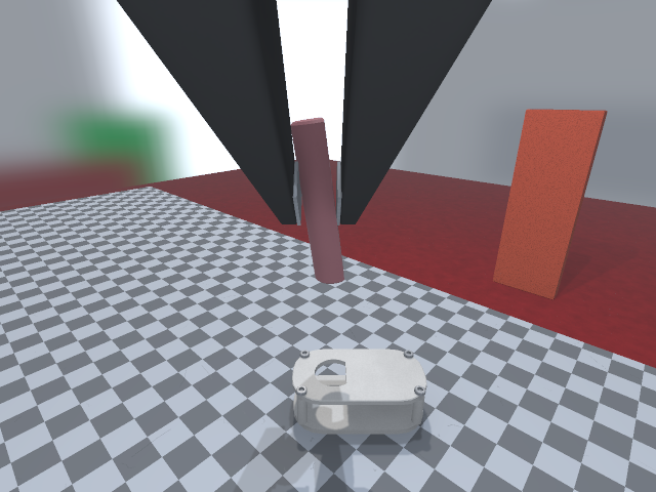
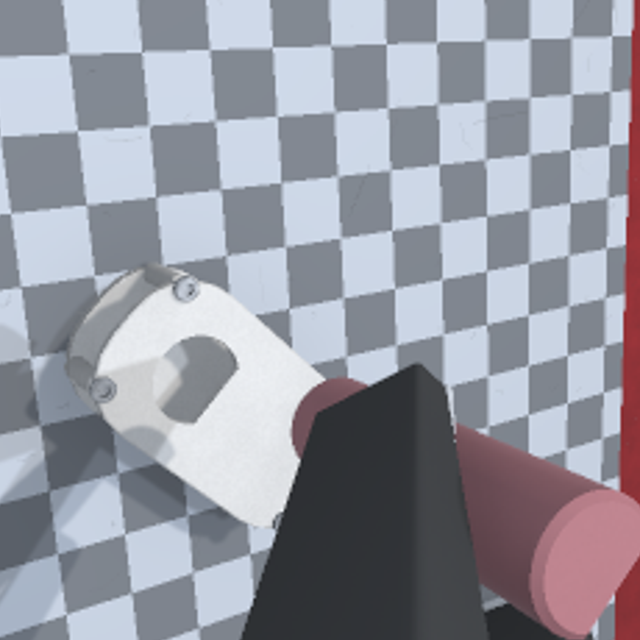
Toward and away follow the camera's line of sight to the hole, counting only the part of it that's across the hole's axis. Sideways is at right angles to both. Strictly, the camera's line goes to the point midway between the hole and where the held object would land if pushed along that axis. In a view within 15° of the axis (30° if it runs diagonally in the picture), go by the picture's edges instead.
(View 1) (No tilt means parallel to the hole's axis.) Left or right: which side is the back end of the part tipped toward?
Left

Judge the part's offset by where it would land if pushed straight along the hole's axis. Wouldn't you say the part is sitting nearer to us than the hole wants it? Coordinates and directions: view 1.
No

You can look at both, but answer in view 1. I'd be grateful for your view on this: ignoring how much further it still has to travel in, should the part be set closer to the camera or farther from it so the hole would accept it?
closer
